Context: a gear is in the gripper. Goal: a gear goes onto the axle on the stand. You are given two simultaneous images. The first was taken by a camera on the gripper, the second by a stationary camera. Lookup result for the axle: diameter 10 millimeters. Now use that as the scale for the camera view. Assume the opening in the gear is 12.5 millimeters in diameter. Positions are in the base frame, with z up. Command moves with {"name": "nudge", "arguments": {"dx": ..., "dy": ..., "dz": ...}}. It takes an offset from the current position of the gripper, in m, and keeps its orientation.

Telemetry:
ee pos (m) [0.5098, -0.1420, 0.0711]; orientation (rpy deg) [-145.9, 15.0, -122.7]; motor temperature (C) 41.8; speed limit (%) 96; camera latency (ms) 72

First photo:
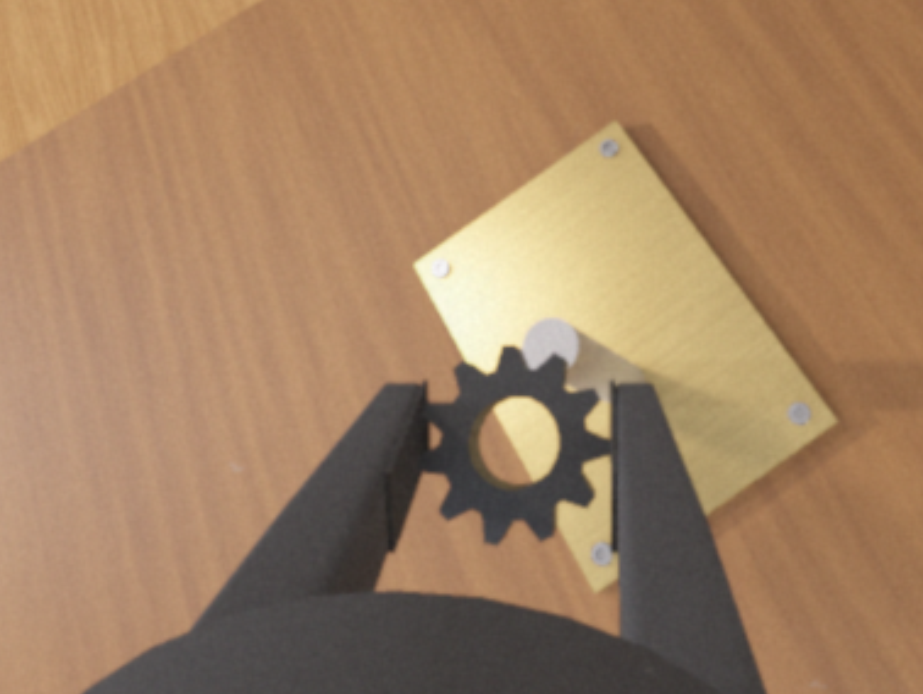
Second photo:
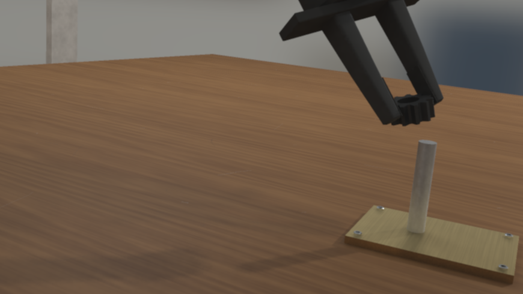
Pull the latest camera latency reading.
72 ms

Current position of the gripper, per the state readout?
[0.5098, -0.1420, 0.0711]
